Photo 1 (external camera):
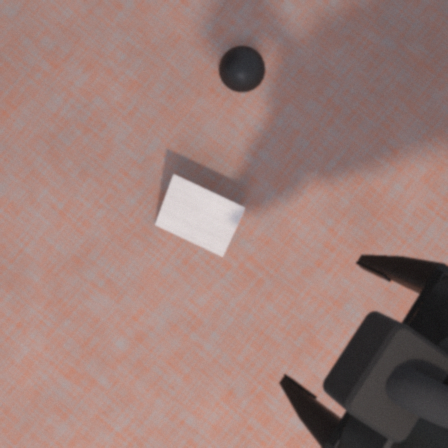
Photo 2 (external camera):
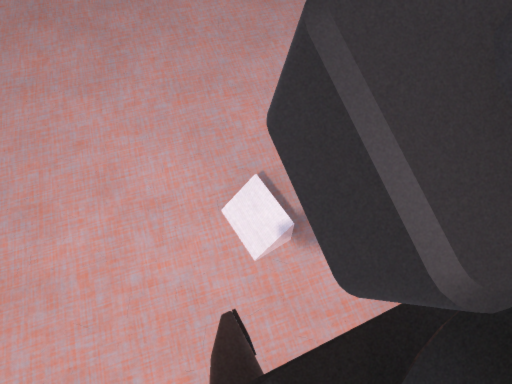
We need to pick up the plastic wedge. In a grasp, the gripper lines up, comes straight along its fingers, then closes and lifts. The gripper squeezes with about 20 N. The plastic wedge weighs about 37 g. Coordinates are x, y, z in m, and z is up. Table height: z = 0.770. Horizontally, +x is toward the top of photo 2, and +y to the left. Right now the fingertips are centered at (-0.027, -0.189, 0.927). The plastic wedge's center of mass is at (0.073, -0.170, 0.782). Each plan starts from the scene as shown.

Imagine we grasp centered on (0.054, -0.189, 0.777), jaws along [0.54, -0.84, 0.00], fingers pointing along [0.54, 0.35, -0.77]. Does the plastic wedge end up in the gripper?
No.

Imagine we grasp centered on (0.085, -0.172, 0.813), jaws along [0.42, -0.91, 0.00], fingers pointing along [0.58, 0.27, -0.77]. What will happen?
The fingers miss it, and close on air.

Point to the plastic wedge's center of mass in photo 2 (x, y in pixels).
(260, 216)

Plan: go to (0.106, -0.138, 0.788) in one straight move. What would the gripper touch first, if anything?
Nothing
